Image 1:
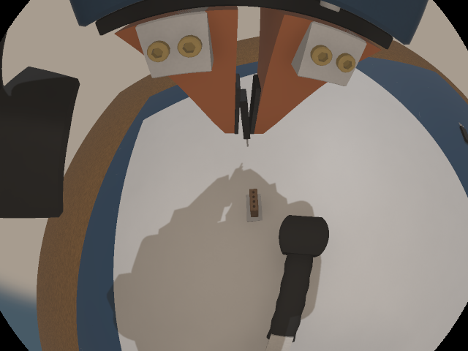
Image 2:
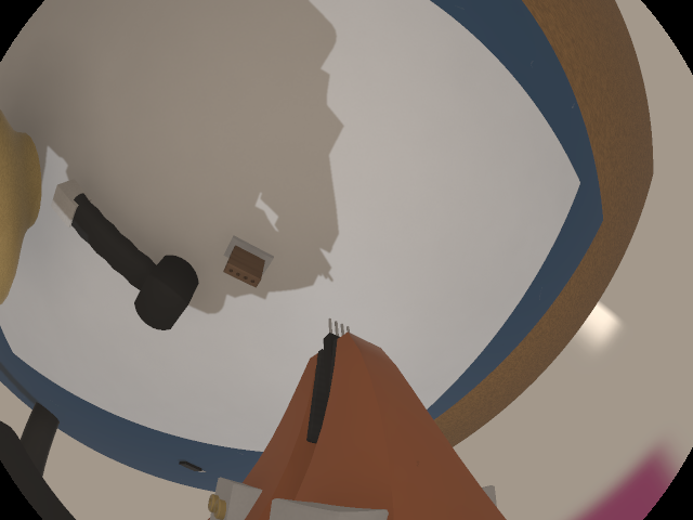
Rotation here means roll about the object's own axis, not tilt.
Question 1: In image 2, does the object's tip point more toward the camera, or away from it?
away
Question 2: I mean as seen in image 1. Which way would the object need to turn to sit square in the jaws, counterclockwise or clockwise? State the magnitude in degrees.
0°
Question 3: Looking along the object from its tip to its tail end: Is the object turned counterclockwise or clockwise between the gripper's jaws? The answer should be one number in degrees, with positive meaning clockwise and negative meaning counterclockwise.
0
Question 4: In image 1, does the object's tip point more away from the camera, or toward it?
away
